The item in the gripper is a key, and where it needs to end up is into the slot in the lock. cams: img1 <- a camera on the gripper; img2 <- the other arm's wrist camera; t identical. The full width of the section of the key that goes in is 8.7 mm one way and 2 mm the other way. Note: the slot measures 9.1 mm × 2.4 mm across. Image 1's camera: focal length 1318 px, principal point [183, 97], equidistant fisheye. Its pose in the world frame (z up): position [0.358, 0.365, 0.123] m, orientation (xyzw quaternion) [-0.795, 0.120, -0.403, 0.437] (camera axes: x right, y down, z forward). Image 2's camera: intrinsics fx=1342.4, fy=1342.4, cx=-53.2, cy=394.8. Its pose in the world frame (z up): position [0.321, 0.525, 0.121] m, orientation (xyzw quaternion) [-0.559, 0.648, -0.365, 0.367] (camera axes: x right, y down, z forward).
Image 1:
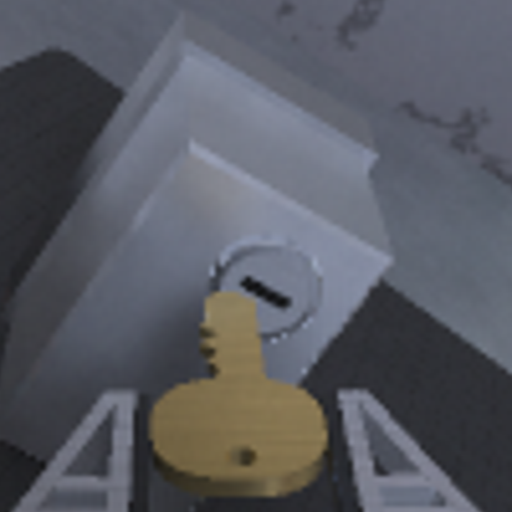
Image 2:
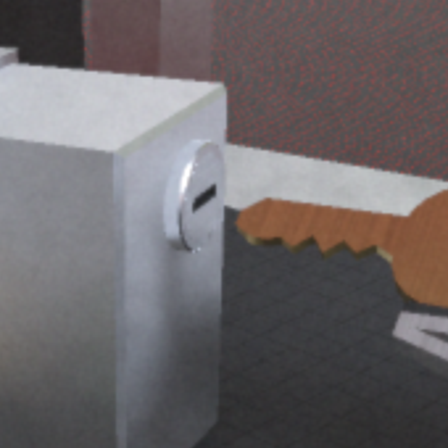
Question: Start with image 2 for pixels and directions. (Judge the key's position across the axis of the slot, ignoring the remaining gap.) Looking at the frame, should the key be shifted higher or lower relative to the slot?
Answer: Higher
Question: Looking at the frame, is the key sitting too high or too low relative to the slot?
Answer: Too low
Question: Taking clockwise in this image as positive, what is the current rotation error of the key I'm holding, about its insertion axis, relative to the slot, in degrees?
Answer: -32°
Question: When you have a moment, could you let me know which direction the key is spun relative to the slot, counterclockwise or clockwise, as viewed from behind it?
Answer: Counterclockwise
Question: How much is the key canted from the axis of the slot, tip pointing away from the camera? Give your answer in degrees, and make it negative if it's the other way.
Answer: -1
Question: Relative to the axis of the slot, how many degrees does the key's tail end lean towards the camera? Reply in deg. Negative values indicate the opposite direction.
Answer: -1
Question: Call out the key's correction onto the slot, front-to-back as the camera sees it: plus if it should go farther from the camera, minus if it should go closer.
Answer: +8 mm
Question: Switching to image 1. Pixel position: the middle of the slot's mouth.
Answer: [265, 293]
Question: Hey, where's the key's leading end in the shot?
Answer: [224, 296]
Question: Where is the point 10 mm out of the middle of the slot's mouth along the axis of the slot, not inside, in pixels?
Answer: [269, 324]
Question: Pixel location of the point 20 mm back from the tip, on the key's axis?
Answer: [231, 367]
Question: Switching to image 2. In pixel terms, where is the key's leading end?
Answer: [239, 220]
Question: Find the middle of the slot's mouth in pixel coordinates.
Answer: [204, 197]
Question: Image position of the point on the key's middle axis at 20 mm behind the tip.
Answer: [366, 238]
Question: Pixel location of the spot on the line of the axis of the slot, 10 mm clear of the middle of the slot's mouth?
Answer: [261, 205]
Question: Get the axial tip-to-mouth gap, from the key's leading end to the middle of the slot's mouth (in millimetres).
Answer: 10
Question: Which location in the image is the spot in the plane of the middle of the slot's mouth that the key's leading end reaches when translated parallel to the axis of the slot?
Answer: [182, 212]
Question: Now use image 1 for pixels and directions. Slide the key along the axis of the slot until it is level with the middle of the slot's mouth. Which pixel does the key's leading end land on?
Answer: [223, 267]
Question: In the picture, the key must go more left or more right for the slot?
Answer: More right
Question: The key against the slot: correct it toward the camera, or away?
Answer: away
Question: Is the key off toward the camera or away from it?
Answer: toward
